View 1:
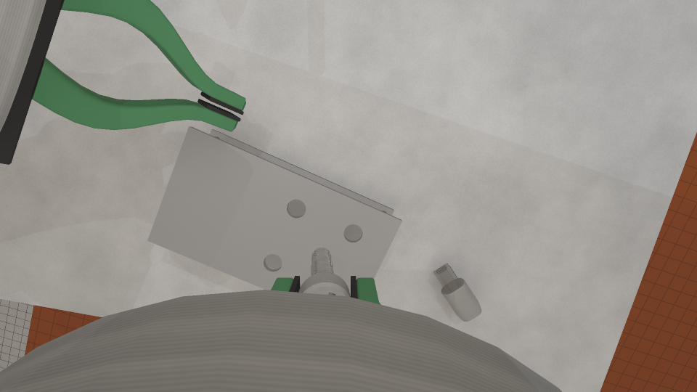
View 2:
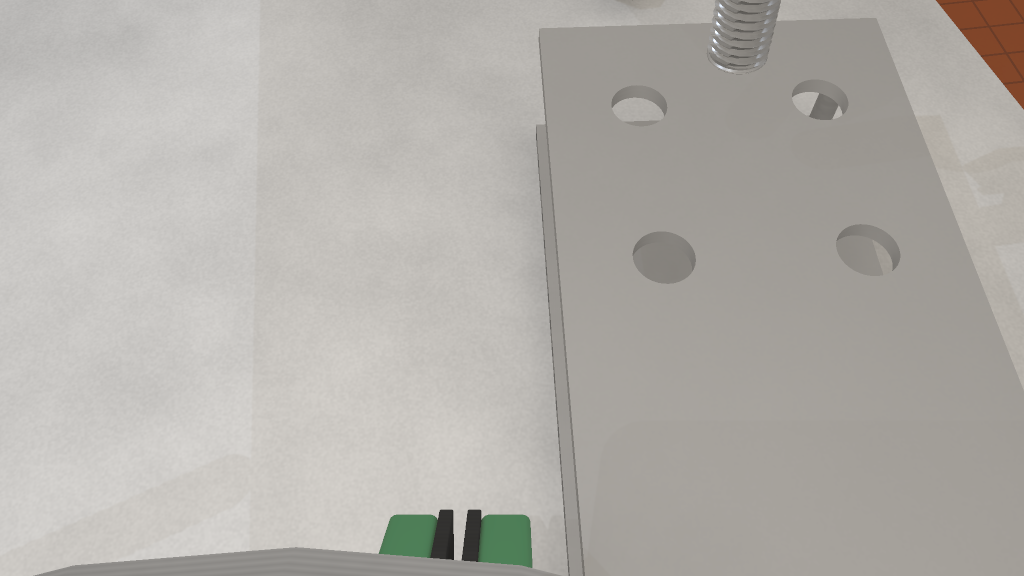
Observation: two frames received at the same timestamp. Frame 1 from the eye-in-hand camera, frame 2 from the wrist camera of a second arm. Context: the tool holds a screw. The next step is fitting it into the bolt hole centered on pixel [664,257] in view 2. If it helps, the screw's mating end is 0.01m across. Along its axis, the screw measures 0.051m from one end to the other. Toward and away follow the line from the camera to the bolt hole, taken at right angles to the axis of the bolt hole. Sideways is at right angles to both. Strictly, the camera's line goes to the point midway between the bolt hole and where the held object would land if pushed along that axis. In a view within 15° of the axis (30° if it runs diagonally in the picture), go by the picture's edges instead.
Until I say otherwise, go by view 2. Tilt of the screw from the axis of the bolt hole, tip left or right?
Right

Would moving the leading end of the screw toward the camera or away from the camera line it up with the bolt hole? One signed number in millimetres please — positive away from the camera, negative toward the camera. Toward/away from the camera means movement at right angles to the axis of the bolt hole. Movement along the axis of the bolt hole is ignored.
-24.9

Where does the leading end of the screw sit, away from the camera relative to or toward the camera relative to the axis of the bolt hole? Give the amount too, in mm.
Away, 24.9 mm

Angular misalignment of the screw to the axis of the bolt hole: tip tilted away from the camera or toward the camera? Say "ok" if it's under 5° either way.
ok

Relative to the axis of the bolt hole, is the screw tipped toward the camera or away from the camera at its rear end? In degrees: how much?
Away, 4°
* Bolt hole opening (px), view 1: (296,208)
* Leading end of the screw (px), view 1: (321,256)
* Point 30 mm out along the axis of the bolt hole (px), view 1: (286,221)
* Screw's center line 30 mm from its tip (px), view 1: (323,282)
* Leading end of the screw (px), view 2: (736,56)
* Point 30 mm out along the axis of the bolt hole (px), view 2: (696,140)
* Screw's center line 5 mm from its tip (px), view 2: (741,30)
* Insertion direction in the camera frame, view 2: [0.00, 0.52, 0.85]
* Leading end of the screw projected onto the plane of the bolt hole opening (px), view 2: (706,155)
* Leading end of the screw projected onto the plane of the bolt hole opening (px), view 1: (324,241)

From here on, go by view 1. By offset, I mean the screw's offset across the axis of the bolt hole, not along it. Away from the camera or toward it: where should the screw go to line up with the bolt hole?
Toward it

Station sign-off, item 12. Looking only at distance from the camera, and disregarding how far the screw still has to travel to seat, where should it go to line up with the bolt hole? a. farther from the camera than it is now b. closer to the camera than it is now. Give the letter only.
b
